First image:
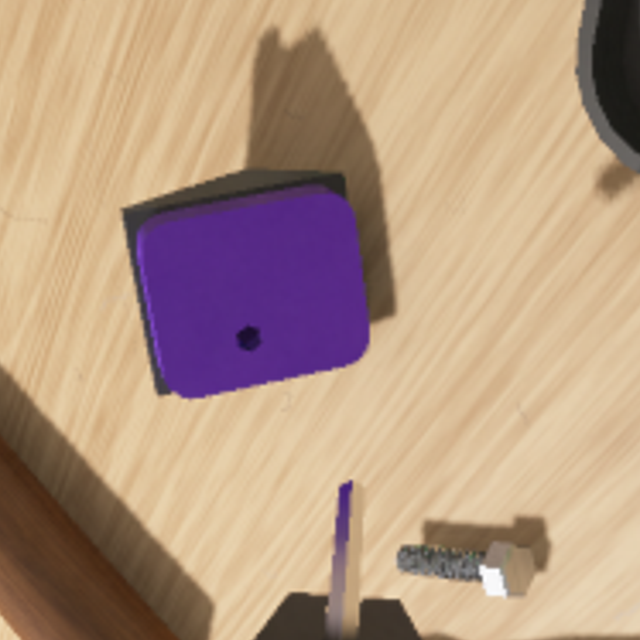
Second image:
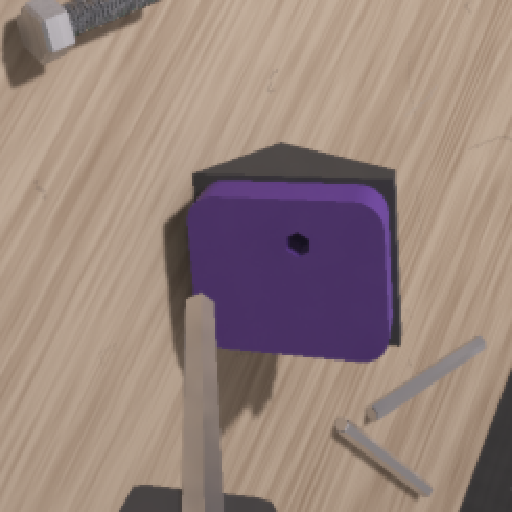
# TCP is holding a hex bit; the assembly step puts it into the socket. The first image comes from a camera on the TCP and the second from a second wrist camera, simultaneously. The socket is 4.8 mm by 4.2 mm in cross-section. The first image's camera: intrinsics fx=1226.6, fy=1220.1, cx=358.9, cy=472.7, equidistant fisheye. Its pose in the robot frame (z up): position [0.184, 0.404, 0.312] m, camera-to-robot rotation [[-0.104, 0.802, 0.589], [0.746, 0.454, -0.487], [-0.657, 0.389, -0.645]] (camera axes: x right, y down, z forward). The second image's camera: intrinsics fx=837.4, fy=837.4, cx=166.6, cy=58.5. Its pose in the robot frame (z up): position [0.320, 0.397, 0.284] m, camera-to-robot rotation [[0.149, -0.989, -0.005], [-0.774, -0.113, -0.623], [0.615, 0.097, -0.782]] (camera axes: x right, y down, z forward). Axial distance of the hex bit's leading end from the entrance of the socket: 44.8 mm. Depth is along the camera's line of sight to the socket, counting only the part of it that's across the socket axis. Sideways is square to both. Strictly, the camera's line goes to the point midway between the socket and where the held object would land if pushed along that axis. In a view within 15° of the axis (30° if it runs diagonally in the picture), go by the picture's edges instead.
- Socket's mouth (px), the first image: [249, 338]
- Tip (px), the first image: [351, 492]
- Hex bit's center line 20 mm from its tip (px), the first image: [346, 562]
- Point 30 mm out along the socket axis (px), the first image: [287, 394]
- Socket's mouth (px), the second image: [297, 244]
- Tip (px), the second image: [199, 306]
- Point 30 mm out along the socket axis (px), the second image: [262, 328]
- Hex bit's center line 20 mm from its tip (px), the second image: [200, 393]
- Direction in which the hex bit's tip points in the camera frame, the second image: [0.03, -0.18, 0.98]
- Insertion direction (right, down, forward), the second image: [0.32, -0.21, 0.92]
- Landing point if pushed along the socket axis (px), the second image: [270, 187]
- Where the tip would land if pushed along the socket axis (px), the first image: [284, 392]
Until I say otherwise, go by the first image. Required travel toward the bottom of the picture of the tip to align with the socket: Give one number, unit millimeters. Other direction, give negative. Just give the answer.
-10.2
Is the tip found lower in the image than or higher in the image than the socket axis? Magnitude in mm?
10.2 mm lower
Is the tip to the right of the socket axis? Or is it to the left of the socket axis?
Right
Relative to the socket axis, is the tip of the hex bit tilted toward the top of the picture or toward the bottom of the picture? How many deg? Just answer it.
2.8° up
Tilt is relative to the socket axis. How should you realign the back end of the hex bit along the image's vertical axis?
Tilt it up
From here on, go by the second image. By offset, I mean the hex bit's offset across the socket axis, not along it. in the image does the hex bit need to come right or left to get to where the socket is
right
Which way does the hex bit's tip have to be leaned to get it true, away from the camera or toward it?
Toward
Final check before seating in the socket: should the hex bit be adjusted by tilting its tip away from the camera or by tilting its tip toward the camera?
It should be adjusted by tilting its tip 8.8° toward the camera.
